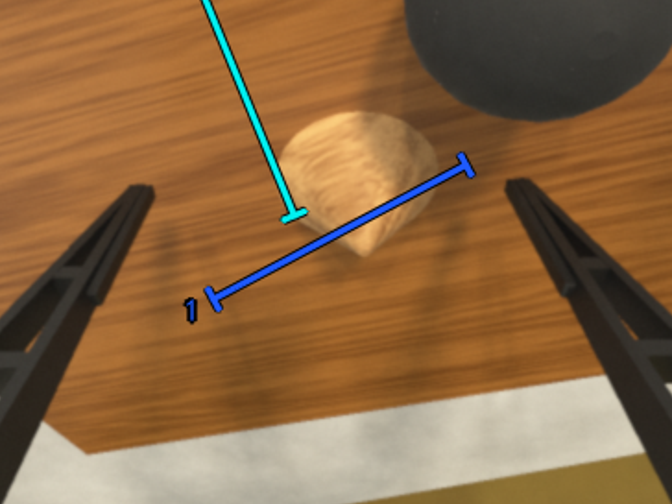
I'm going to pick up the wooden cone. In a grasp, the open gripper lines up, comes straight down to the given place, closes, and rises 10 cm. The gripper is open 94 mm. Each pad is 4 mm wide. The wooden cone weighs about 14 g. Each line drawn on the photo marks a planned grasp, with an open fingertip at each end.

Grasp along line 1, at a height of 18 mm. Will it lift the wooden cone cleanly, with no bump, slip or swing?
No
